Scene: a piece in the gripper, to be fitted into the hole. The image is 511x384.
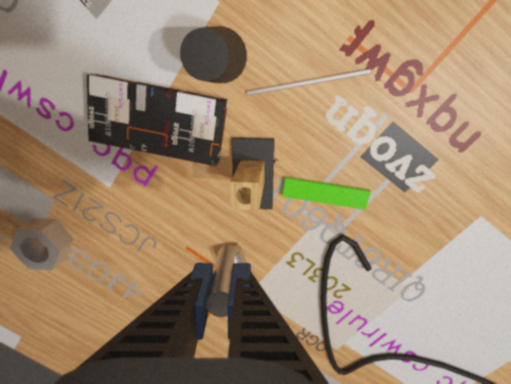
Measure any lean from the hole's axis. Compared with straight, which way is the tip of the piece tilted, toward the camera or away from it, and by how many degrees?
Away from the camera, 10°
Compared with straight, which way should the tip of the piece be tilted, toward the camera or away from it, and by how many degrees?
Toward the camera, 10°
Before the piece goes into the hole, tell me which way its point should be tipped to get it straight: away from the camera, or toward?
Toward
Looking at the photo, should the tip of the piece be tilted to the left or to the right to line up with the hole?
To the right.
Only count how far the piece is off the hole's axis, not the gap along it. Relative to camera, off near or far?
Far
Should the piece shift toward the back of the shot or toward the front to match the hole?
Toward the front
